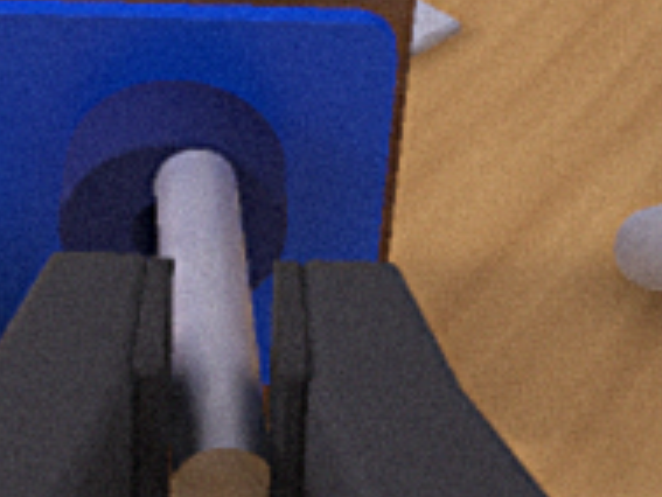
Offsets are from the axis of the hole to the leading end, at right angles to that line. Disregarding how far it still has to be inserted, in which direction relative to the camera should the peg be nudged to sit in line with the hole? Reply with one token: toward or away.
away

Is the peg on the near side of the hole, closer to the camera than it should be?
Yes

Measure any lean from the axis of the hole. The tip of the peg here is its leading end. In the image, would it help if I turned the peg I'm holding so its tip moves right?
Yes

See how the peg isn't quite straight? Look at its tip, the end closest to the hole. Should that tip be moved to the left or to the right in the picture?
Right

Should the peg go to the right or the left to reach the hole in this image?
The left

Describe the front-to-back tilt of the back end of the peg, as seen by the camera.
Leaning toward the camera
